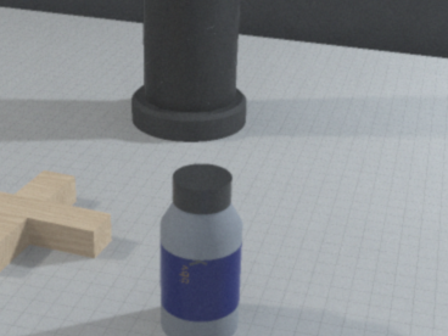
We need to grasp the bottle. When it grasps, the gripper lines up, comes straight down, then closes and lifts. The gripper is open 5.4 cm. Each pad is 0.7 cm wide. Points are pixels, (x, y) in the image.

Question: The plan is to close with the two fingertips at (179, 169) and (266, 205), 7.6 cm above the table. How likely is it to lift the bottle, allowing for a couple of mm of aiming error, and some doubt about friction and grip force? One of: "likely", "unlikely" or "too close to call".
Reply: too close to call
